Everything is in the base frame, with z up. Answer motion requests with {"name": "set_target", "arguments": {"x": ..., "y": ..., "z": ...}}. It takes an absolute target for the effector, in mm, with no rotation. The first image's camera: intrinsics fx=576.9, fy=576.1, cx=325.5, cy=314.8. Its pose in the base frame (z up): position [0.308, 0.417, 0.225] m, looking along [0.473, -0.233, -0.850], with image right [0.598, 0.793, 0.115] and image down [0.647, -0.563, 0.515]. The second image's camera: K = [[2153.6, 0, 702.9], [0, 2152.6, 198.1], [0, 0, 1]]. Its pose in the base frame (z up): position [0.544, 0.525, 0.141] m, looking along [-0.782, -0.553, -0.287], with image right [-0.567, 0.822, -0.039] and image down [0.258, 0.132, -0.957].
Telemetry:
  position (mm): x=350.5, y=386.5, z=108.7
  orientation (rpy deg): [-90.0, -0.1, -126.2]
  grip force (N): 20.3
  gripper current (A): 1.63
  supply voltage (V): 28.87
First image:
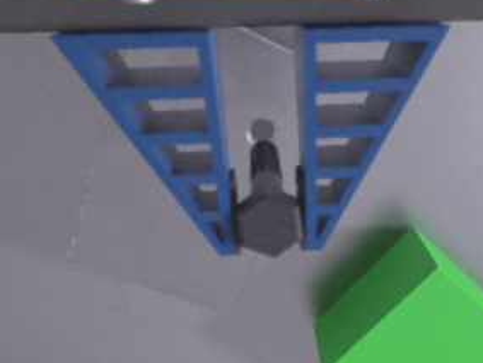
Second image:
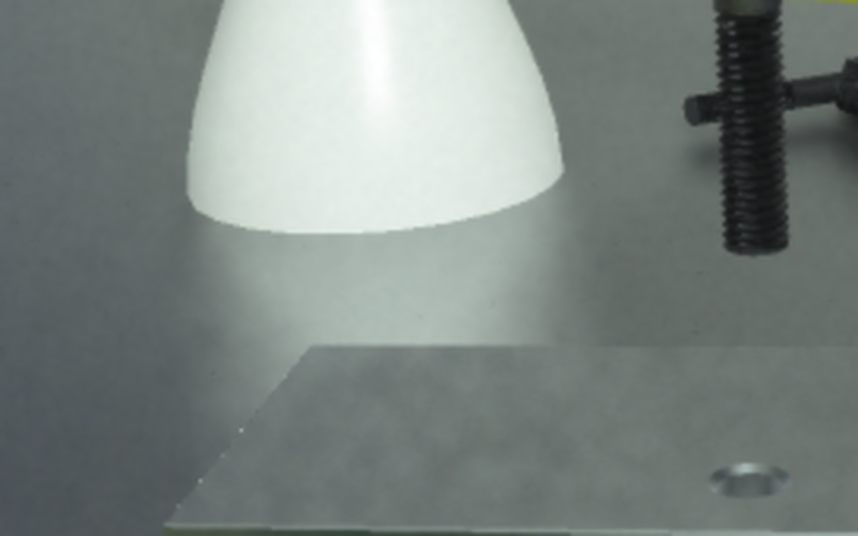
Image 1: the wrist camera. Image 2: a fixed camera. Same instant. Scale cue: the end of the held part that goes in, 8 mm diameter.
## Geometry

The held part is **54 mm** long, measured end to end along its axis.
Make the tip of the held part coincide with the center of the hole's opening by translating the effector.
{"name": "set_target", "arguments": {"x": 352.0, "y": 385.4, "z": 79.2}}
